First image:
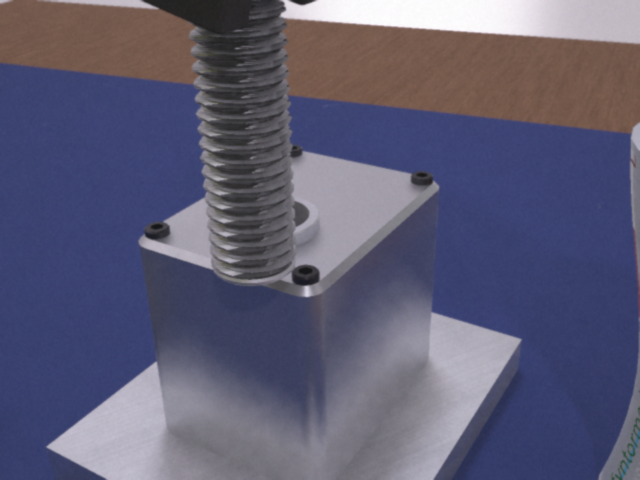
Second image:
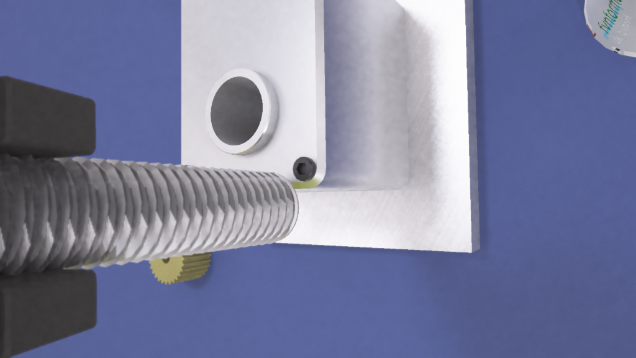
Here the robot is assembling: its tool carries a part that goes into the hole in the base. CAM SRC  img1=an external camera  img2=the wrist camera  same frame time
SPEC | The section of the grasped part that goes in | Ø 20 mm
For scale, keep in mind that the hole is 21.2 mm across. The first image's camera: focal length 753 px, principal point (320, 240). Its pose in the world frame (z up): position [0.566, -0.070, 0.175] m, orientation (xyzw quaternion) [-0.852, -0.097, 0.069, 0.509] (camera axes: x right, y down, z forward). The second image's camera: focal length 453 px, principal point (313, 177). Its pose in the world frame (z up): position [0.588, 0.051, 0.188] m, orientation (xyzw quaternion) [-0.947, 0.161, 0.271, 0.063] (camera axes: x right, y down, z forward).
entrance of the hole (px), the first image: (270, 214)
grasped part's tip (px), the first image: (254, 265)
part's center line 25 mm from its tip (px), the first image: (247, 165)
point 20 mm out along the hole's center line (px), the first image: (266, 145)
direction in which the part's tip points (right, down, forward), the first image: [0.02, 0.88, 0.47]
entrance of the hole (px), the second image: (235, 111)
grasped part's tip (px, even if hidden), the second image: (271, 207)
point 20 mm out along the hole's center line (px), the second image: (184, 99)
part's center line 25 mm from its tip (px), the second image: (205, 209)
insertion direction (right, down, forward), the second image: [0.53, 0.03, 0.85]
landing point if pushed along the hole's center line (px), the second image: (278, 206)
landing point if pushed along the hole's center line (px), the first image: (255, 277)
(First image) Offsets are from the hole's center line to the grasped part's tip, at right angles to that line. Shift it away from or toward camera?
Away
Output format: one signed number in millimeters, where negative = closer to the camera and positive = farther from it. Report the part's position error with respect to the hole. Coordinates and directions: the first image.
-32.9
